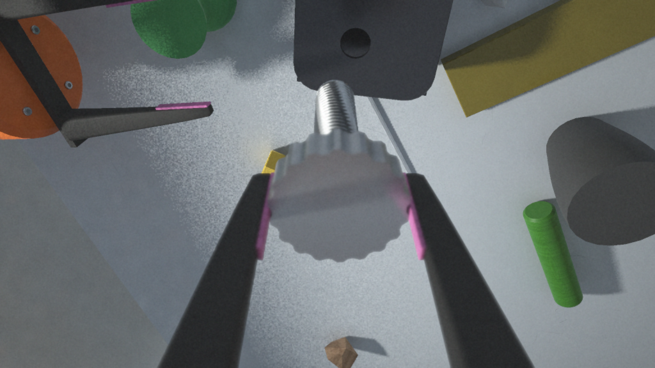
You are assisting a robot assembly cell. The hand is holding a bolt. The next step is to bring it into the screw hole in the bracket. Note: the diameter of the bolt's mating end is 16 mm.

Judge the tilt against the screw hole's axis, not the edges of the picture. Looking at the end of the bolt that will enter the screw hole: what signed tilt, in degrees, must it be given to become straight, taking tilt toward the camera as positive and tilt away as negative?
2°

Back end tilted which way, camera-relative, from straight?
Toward the camera.

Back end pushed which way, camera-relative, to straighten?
Away from the camera.

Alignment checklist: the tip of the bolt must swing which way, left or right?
right

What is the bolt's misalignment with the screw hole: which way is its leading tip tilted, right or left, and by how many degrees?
Left, 5 degrees

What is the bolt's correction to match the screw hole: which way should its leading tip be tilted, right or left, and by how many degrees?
Right, 5 degrees

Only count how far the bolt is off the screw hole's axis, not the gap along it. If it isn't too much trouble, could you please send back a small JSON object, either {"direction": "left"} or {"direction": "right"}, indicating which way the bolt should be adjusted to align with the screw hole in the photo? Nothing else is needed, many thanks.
{"direction": "right"}

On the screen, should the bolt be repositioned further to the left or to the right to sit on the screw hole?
It should be repositioned further to the right.
